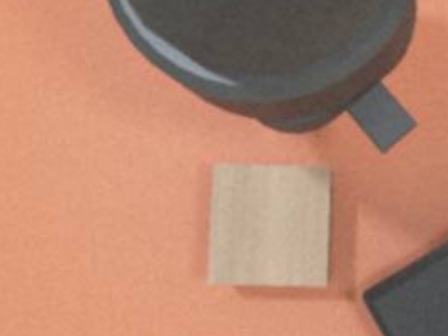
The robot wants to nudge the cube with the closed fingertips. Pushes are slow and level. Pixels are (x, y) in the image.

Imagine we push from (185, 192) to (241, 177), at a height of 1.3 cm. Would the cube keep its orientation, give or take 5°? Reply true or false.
false

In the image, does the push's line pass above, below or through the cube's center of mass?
Above it

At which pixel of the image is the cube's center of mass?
(275, 224)

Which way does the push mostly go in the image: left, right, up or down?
right
